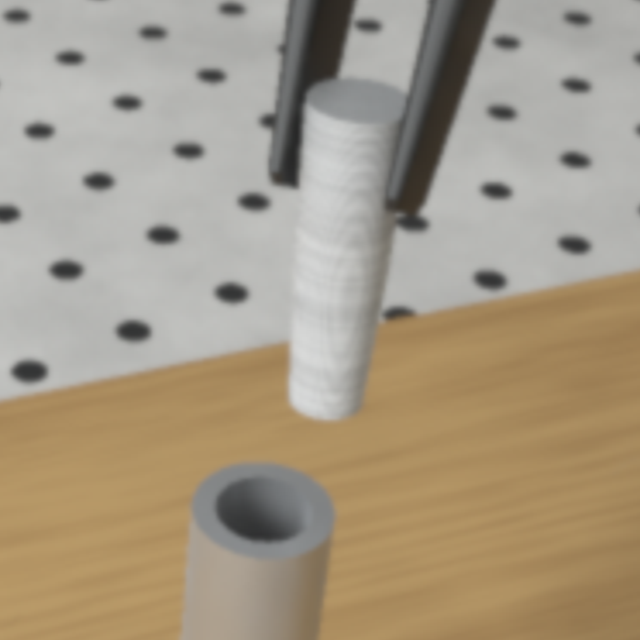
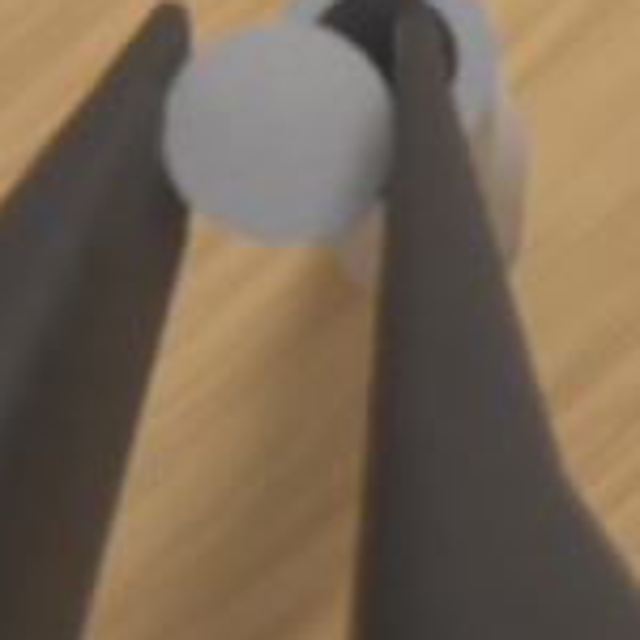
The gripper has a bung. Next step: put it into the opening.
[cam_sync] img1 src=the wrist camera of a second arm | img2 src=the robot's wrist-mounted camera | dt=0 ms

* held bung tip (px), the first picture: (325, 398)
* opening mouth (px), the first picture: (263, 509)
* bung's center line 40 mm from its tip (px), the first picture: (356, 125)
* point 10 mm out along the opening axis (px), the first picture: (269, 452)
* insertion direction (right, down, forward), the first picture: [-0.04, 0.79, 0.61]
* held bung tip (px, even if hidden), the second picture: (318, 169)
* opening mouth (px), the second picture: (380, 59)
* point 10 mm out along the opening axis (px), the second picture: (373, 35)
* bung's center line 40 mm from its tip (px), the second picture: (282, 135)
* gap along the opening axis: 12.0 mm
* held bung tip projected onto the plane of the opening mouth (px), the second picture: (330, 189)
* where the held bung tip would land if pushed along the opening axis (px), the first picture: (317, 467)
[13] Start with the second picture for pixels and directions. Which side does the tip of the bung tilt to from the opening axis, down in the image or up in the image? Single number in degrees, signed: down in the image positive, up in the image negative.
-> -5
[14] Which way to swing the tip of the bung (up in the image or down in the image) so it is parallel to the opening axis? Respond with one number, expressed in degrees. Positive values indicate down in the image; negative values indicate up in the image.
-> 5
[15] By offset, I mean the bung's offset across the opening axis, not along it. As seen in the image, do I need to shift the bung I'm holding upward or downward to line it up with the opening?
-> upward
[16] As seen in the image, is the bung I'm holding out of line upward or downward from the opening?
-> downward
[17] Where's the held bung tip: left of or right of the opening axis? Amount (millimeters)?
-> left, 4.0 mm
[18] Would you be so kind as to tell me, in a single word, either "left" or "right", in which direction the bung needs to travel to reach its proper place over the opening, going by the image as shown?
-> right
